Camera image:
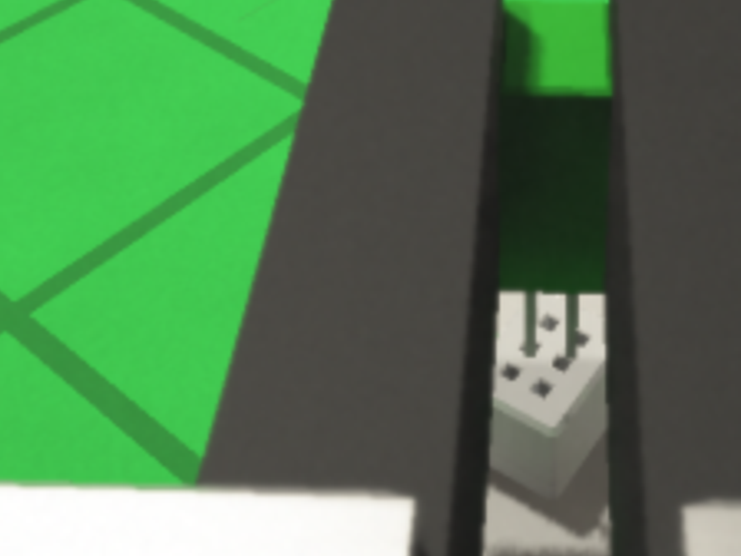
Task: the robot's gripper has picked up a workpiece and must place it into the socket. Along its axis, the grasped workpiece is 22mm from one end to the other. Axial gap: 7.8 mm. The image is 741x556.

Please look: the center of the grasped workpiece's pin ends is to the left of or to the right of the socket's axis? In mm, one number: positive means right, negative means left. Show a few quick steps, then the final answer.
Tip at (551,321), socket at (546,354)
Gap along the axis ≈ 7.8 mm
Pushed straight in, it lands at (549,405)
Its miss has a component of 4.4 px right
Scale that way ≈ 14.69 px/mm
Offset = 4.4 / 14.69 = 0.3 mm
Final answer: 0.3
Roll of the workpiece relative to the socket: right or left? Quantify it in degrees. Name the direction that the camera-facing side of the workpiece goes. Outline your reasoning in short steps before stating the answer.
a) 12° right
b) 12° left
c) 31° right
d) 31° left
Across its tip, its midline runs from (525,320) to (576,321)
Matched to the socket, that would run from (529,310) to (573,332)
So it's rolled about 31° right
Final answer: c
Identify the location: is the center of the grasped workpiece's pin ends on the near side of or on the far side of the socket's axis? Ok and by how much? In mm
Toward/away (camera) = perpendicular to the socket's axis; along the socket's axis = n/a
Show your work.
Tip at (551,321), socket at (546,354)
Gap along the axis ≈ 7.8 mm
Pushed straight in, it lands at (549,405)
Its miss has a component of 50.8 px to the near side
Scale that way ≈ 12.04 px/mm
Offset = 50.8 / 12.04 = 4.2 mm
Final answer: near side, 4.2 mm
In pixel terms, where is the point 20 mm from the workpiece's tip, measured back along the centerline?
(555,68)
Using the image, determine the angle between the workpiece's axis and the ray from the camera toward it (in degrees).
42°
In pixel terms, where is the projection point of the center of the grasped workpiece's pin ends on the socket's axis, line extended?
(547,271)
